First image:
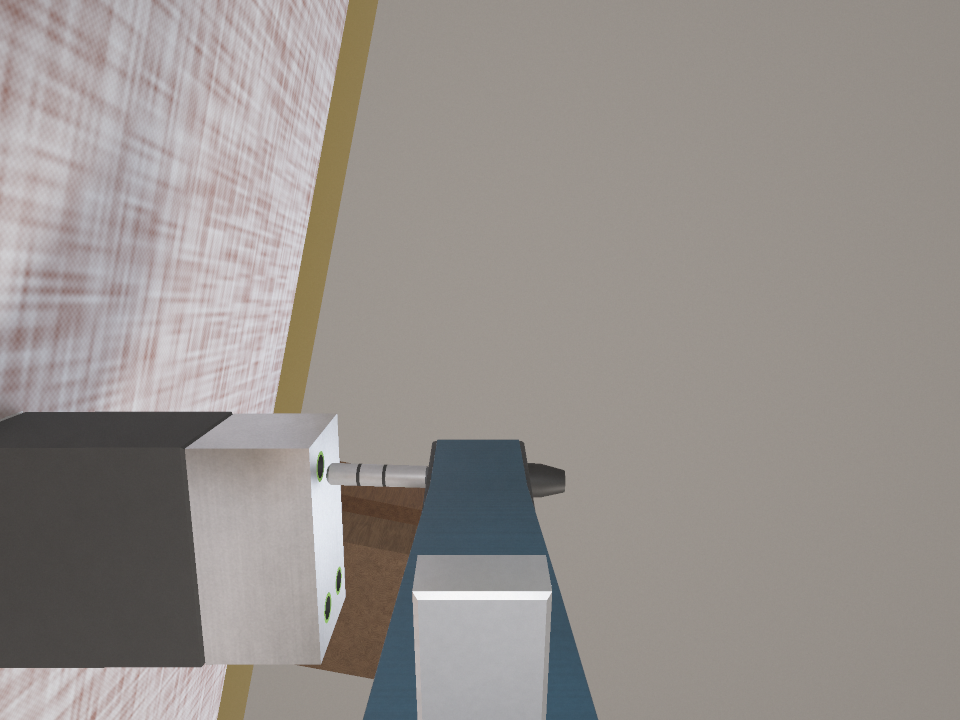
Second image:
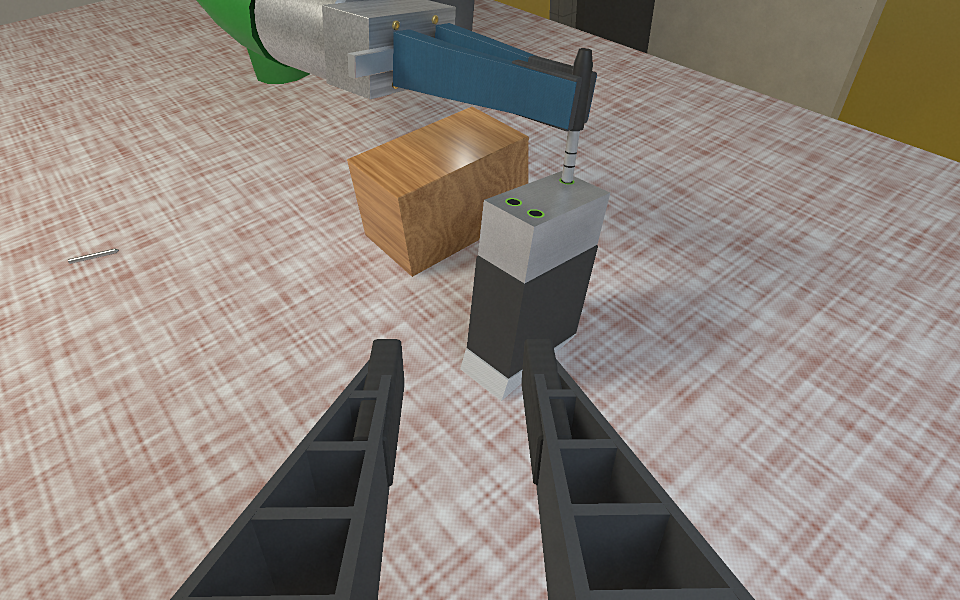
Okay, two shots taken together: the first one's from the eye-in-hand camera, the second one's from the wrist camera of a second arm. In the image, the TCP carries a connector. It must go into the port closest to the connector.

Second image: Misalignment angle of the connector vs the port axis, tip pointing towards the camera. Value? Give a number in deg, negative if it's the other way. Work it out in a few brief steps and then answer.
If it were straight, the connector would be seen about 67° from end-on
It's seen about 68° from end-on
Its rear end leans 68 - 67 = 1° farther from the camera, so its tip points closer to the camera
=> 1
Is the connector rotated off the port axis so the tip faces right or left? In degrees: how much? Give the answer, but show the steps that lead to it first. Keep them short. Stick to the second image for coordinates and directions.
Tip at [566, 181]
50 mm back along its center line: [579, 89]
If it were straight, that would be at [585, 90]
The difference has a component of 5.4 px left
At about 1.97 px/mm, that's 5.4 / 1.97 = 2.7 mm
Its rear end leans asin(2.7 / 50) = 3° that way, so its tip points right
=> 3 degrees right
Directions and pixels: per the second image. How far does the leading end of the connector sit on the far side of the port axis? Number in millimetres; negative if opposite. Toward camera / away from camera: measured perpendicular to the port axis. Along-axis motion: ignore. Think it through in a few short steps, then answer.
The second image: tip at [566, 181], port at [566, 181]
The first image: tip at [328, 473], port at [320, 466]
Let g be the gap along the axis, d the offset away from the second image's camera, and s the offset to the right in the second image
s ≈ 0.1 mm
In the second image it looks 0.1 mm out along the axis: 0.92 g + 0.4 d = 0.1
In the first image it looks 2.4 mm out along the axis: 0.97 g - 0.2 d + 0.14 s = 2.4
Solving: g = 1.7 mm, d = -3.7 mm
=> -3.7
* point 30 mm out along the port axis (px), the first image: [424, 466]
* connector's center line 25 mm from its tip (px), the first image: [412, 476]
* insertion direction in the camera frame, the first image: [-1.00, 0.00, 0.00]
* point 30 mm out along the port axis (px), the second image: [577, 129]
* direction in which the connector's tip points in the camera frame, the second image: [-0.05, 0.83, 0.56]
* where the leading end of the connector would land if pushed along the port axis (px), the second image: [566, 183]
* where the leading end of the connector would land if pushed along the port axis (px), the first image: [322, 473]
